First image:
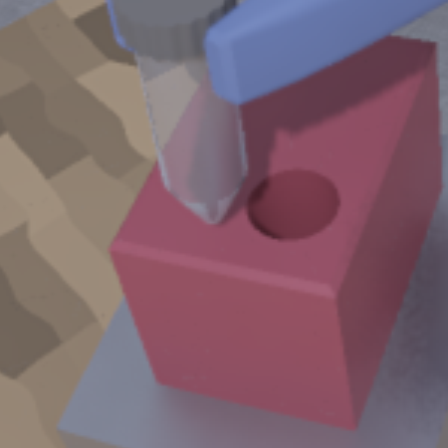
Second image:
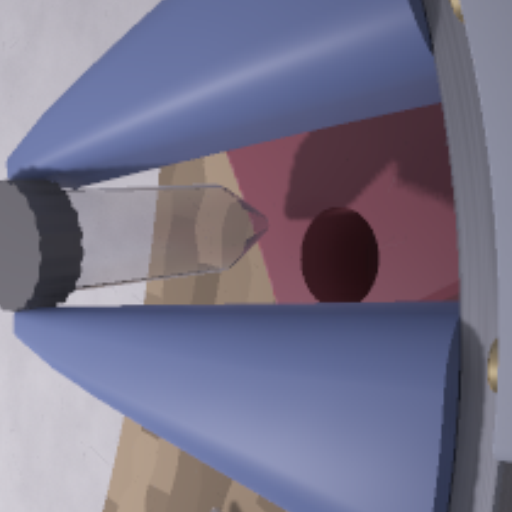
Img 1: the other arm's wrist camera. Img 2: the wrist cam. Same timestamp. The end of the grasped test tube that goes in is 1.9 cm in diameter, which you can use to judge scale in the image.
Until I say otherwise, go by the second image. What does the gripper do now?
Swing the grasped test tube's back end 5.0 deg up in the image, pivoting on its tip. Move the grasped test tube 7 mm down in the image and 18 mm closer to the camera. Then slide it straight in.
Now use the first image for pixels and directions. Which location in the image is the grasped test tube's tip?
[213, 215]
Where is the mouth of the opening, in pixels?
[293, 204]
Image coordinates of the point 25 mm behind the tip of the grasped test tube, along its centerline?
[200, 146]
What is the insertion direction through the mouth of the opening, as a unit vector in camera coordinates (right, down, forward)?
[0.07, 0.68, 0.73]
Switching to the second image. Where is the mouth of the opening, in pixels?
[338, 258]
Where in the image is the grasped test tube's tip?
[261, 224]
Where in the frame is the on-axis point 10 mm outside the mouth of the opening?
[315, 257]
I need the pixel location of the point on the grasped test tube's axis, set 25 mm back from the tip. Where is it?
[190, 229]
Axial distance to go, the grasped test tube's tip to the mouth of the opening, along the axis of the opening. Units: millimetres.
7 mm
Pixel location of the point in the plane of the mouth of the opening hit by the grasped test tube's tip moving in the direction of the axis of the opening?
[278, 225]
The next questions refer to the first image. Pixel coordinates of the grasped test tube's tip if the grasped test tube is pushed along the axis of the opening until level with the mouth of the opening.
[218, 235]
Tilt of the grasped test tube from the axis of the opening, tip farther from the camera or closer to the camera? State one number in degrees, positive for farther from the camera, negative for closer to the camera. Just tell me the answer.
+4.5
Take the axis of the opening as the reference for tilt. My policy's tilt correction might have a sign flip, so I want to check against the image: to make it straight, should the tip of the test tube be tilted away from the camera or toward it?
The tip should be tilted toward the camera.
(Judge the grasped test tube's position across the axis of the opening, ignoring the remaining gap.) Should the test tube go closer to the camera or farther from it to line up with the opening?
Farther
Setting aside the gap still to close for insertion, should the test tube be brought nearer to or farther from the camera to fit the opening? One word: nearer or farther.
farther
